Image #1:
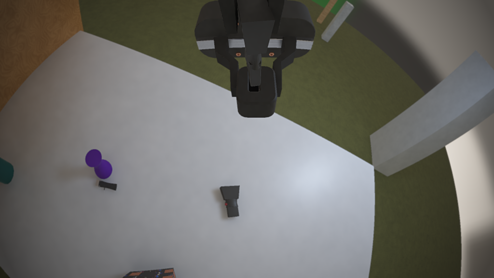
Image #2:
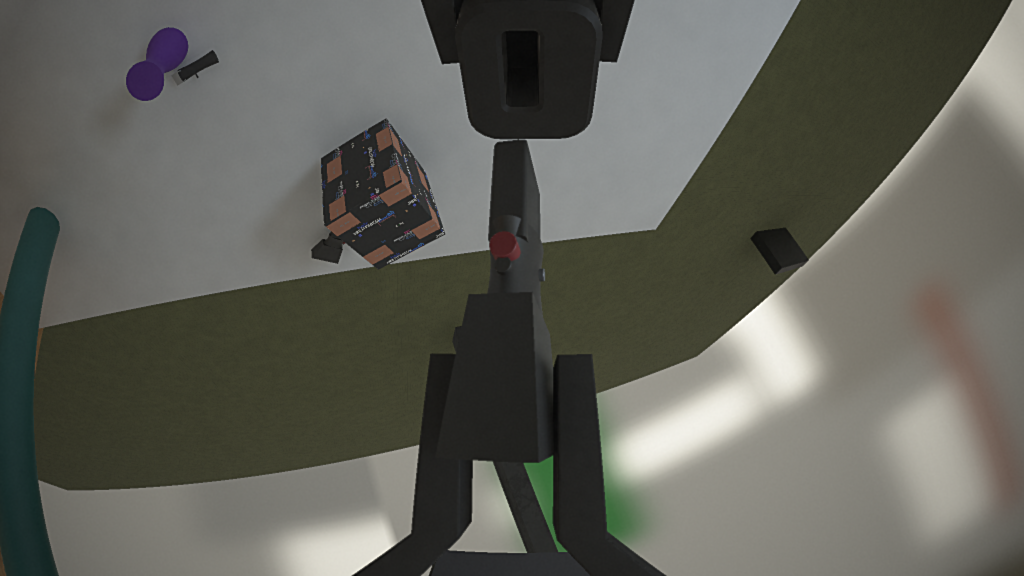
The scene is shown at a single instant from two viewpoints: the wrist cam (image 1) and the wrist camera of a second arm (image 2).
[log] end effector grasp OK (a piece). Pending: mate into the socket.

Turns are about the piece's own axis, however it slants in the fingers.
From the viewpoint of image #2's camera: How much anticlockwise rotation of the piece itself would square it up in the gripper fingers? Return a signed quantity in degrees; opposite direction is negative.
-8.1

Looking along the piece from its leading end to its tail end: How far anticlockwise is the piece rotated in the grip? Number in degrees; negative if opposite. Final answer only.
-8.1

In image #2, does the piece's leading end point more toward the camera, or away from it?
Away
